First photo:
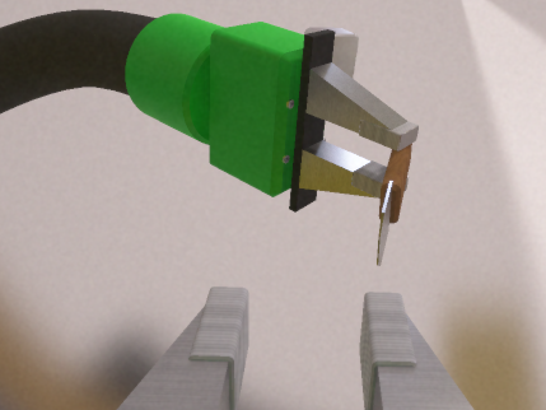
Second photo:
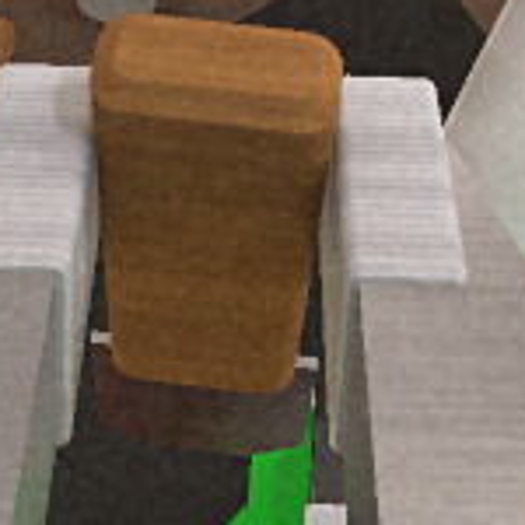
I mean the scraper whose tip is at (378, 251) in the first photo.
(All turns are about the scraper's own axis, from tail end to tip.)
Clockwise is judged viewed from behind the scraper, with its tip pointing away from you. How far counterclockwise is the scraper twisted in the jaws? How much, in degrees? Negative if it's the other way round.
-5
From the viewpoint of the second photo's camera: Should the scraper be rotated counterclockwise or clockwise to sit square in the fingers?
counterclockwise
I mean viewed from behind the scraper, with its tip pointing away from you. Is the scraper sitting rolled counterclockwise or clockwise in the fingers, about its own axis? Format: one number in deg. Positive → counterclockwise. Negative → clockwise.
-5
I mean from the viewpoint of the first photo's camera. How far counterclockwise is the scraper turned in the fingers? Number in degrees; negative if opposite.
5
